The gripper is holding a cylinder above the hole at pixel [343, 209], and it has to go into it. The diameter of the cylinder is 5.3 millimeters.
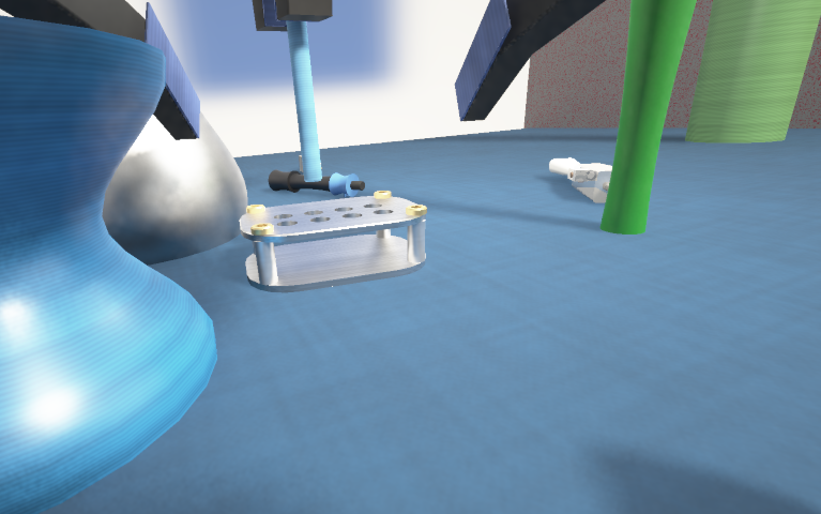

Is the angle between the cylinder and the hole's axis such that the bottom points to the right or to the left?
Right
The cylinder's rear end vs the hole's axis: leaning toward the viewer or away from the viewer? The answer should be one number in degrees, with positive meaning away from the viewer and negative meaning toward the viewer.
4
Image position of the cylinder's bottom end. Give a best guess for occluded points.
[313, 181]
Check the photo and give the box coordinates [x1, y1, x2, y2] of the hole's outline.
[334, 207, 353, 211]
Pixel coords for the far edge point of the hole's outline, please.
[343, 207]
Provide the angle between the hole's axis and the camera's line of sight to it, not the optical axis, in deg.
78°
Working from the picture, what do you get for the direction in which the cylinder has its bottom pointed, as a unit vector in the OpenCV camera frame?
[0.10, 0.96, 0.28]
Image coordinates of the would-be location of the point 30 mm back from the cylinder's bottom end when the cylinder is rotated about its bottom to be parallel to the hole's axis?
[304, 68]
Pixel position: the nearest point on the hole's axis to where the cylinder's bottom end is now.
[341, 178]
